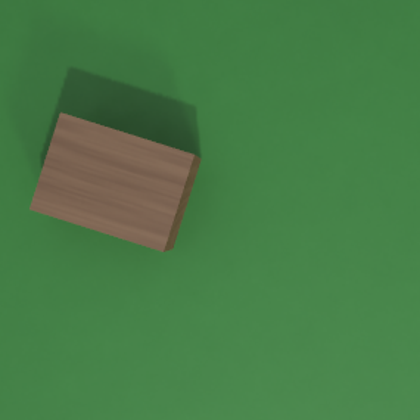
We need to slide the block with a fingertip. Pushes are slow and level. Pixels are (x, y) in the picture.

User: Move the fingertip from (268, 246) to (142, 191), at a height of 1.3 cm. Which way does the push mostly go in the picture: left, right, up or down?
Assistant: left

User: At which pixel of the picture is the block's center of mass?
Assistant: (118, 183)

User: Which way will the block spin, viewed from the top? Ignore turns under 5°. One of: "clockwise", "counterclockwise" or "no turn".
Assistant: no turn
